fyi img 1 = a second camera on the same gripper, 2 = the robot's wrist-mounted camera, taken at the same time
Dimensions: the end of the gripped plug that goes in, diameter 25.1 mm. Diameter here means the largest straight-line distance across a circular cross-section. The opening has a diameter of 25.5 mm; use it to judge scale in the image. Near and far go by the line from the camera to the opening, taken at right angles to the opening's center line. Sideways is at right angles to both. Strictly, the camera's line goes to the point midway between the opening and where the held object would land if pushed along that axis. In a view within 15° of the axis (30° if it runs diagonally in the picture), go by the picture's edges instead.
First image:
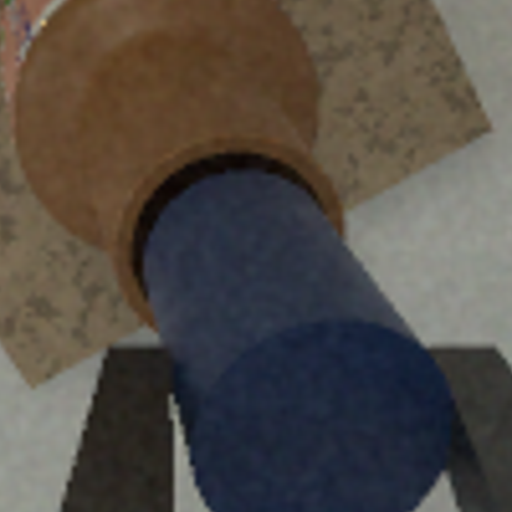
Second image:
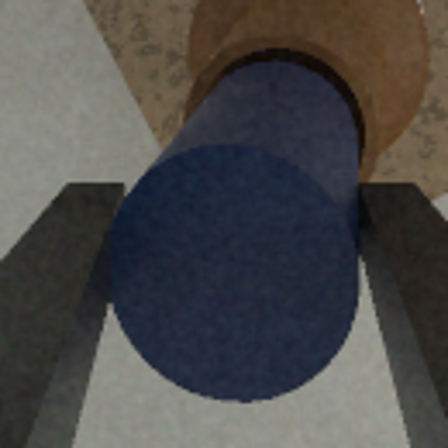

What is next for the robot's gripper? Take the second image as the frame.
It's lined up and straight, so push it straight in.

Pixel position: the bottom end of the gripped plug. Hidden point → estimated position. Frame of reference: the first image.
(238, 260)

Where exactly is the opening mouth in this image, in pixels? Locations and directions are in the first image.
(230, 247)

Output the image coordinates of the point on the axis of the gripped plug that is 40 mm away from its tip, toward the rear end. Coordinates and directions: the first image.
(316, 423)

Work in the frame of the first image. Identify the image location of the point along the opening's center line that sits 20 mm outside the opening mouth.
(263, 315)

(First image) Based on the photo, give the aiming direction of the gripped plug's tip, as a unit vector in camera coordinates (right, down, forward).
[-0.14, -0.43, 0.89]

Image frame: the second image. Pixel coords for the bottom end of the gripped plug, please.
(276, 141)

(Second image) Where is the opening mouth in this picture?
(280, 132)

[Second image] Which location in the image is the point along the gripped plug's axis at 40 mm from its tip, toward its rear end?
(235, 259)

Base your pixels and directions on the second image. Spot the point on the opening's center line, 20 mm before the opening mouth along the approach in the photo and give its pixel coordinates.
(264, 179)

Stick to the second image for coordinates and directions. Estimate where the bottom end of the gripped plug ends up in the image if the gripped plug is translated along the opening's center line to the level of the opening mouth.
(279, 132)

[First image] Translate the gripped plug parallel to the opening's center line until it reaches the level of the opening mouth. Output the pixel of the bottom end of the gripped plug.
(231, 246)

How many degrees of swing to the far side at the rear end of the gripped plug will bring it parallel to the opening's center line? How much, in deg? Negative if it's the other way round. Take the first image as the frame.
-0.3
